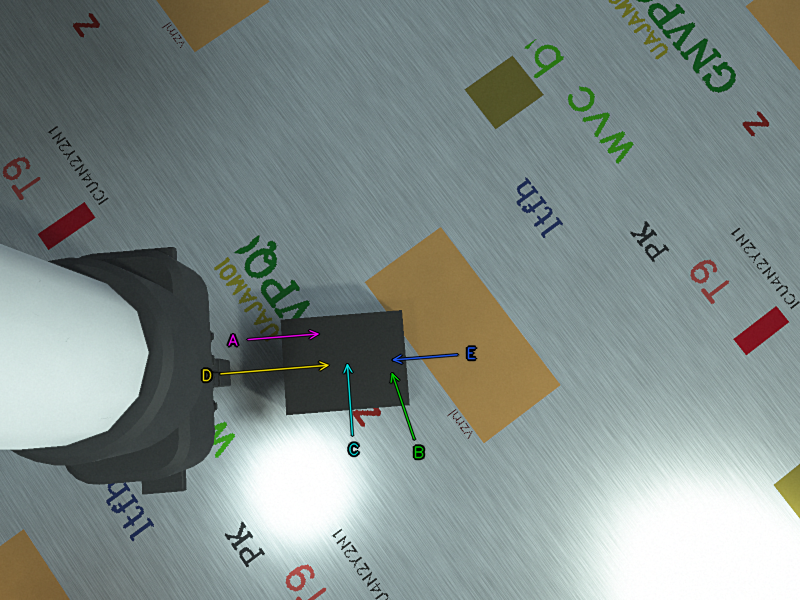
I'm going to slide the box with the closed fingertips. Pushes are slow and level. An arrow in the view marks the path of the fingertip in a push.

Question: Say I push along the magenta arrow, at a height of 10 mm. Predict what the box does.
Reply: It slides, and turns clockwise by about 15° (seen from above).
